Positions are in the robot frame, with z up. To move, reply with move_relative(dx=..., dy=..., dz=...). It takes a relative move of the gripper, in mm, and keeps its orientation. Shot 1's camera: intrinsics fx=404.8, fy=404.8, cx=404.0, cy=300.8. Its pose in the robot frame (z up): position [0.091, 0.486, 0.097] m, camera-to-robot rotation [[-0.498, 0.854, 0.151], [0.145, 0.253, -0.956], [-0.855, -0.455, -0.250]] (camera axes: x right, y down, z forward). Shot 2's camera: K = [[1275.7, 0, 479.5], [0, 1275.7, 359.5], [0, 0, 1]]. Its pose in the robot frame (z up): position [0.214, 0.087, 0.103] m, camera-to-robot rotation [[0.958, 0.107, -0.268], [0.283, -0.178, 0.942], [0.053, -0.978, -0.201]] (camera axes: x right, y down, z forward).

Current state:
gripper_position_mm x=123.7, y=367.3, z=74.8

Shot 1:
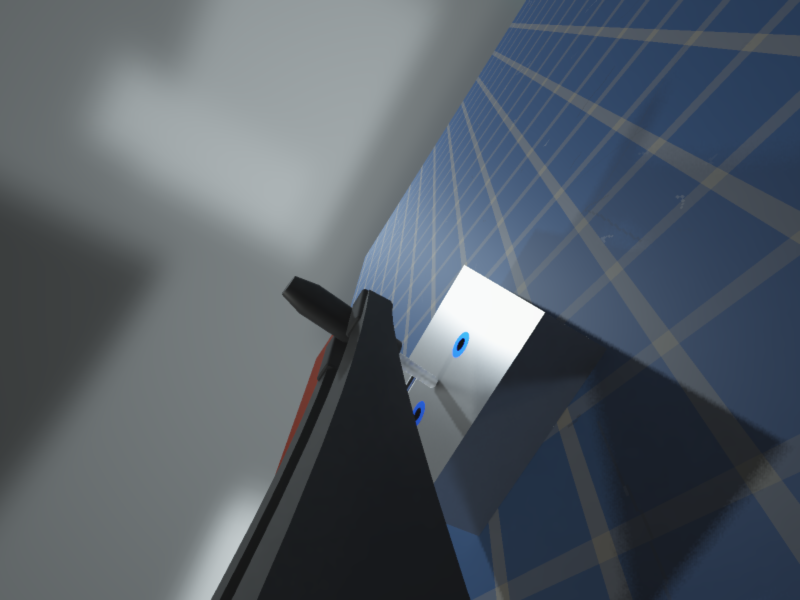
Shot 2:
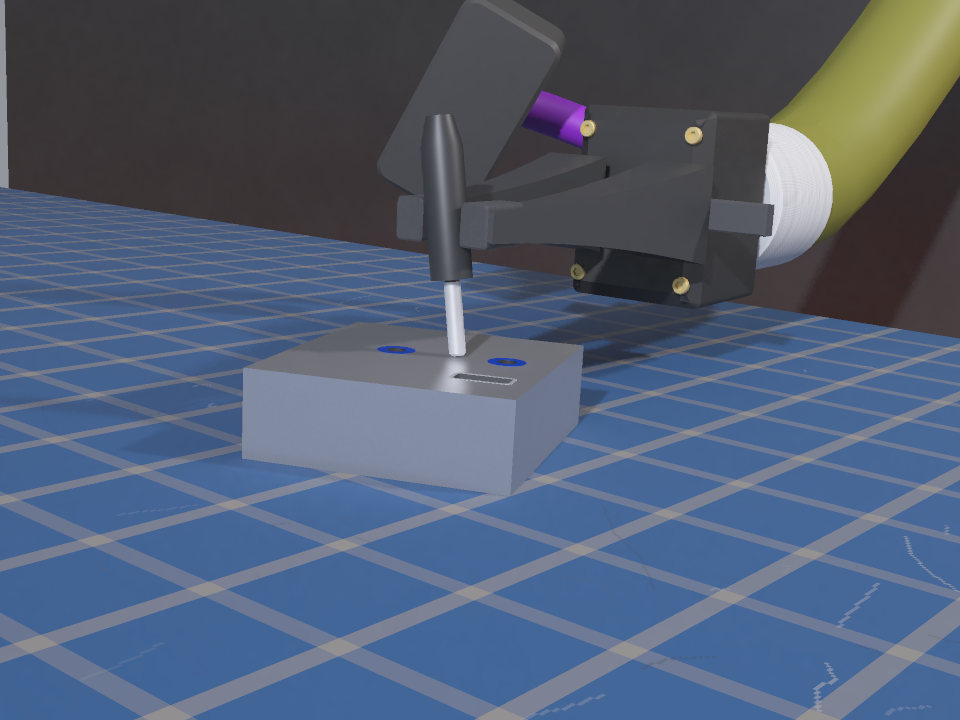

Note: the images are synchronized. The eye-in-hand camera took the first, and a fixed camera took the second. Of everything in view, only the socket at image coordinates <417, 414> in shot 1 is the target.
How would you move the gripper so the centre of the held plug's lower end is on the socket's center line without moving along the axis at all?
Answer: move_relative(dx=12.0, dy=0.2, dz=0.0)
